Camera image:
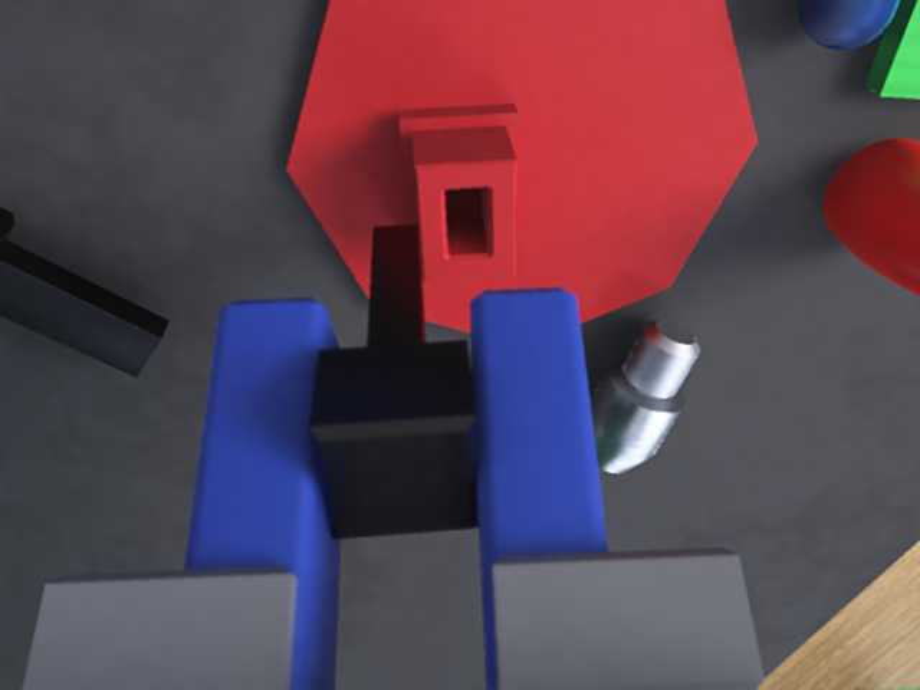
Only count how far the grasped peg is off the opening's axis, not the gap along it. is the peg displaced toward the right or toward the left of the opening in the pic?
toward the left
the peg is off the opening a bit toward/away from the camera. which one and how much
toward, 1 mm
